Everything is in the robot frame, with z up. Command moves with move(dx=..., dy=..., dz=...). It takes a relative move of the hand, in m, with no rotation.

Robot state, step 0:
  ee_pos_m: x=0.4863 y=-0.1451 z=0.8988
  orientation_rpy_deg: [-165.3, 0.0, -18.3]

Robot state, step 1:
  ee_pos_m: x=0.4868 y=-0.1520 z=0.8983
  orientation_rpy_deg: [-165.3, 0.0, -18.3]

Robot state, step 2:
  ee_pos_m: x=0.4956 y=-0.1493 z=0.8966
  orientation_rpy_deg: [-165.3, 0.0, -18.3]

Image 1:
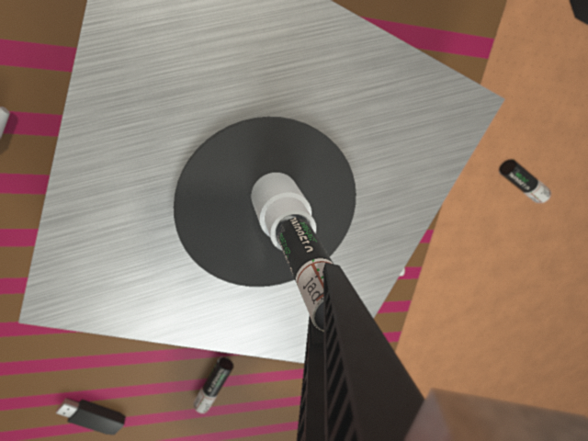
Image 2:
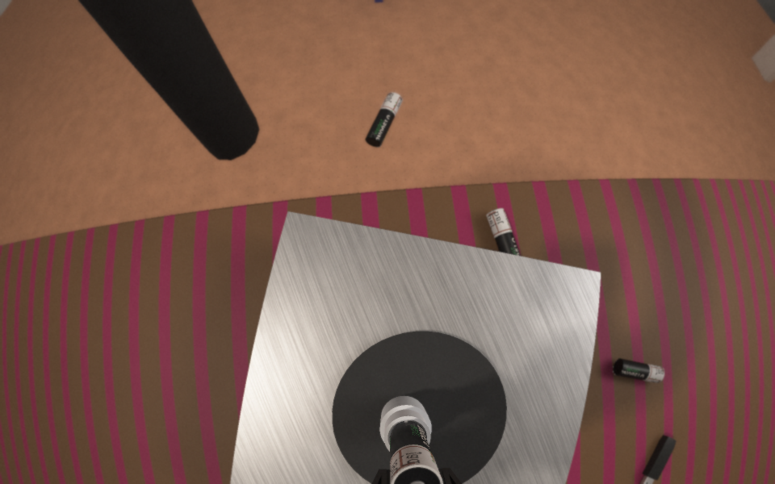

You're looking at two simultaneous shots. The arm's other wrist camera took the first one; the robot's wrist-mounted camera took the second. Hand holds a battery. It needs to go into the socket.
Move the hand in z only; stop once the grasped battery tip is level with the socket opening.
move(dx=0.0000, dy=0.0000, dz=-0.0012)

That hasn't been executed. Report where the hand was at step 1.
x=0.4868 y=-0.1520 z=0.8983

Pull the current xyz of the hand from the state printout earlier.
x=0.4956 y=-0.1493 z=0.8966
